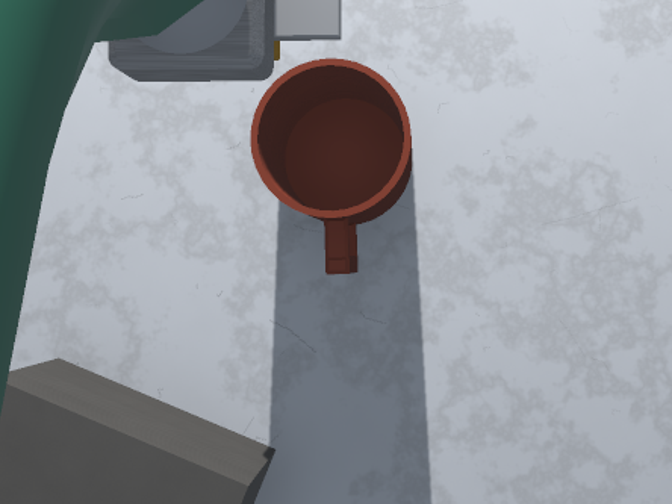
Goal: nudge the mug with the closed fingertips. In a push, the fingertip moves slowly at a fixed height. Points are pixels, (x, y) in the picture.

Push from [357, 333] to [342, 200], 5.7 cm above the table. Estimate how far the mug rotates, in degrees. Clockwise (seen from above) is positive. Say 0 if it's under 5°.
0

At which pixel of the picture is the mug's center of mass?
[340, 161]

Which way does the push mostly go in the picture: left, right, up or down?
up
